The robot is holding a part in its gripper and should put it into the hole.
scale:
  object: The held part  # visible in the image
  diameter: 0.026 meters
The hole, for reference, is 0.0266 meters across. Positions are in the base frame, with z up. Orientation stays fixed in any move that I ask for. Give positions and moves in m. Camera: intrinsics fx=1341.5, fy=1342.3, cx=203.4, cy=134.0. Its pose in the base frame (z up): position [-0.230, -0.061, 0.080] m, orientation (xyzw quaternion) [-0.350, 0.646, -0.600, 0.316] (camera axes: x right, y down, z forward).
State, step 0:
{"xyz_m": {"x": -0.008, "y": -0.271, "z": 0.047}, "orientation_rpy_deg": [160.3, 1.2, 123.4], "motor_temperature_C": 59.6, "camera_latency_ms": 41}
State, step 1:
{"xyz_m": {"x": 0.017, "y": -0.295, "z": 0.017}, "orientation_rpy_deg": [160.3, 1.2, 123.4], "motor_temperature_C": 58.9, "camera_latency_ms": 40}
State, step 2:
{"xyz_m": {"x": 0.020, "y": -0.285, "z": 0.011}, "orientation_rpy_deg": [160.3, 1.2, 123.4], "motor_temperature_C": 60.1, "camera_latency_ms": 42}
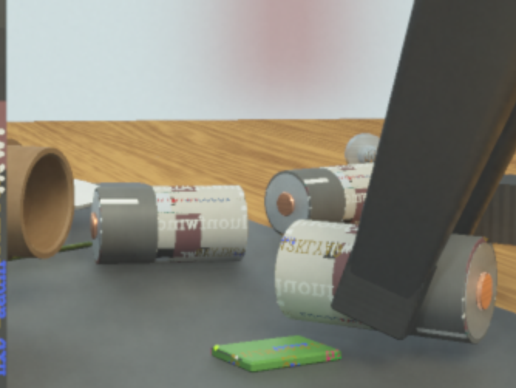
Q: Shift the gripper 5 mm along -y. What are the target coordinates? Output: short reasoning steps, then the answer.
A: Now at {"x": 0.020, "y": -0.285, "z": 0.011}
Move by {"x": 0.000, "y": -0.005, "z": 0.000}
x: 0.020 + 0.000 = 0.020
y: -0.285 - 0.005 = -0.290
z: 0.011 + 0.000 = 0.011
Final answer: {"x": 0.020, "y": -0.290, "z": 0.011}
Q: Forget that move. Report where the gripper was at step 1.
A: {"x": 0.017, "y": -0.295, "z": 0.017}
